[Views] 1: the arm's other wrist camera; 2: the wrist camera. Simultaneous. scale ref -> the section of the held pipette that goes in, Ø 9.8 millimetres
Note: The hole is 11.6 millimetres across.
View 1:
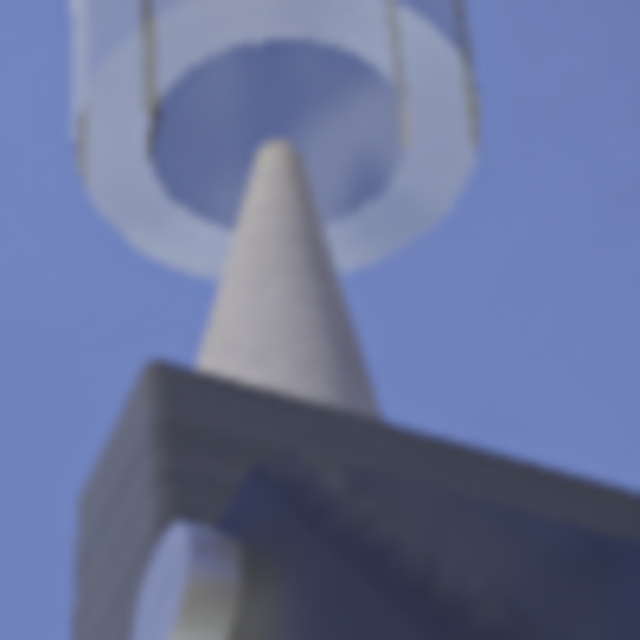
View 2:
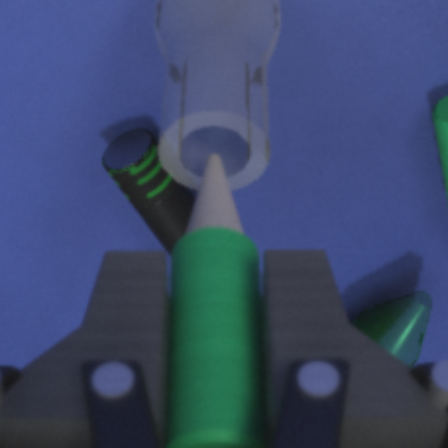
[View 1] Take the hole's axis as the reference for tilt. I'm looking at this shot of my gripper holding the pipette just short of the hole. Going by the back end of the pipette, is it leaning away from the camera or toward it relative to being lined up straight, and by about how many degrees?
Toward the camera, 3°

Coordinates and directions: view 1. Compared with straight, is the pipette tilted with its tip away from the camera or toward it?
It's tilted with its tip away from the camera.
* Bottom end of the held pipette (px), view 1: x=280, y=158
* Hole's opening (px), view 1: x=278, y=138
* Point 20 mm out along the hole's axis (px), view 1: x=305, y=473
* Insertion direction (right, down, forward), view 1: [-0.01, -0.76, 0.66]
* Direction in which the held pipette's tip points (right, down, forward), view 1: [0.04, -0.73, 0.69]
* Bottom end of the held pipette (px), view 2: x=214, y=158
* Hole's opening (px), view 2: x=214, y=153
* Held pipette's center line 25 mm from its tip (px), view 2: x=215, y=273
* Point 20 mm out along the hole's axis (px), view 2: x=211, y=247
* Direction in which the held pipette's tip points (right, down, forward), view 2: [0.04, -0.73, 0.69]
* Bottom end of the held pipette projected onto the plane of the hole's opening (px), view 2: x=214, y=153
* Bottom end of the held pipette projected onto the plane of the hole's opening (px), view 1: x=278, y=139

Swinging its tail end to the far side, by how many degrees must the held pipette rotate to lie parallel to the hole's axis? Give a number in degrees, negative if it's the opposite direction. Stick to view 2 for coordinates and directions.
+4

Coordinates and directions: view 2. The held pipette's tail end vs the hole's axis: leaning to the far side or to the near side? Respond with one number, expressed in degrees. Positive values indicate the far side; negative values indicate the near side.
-4
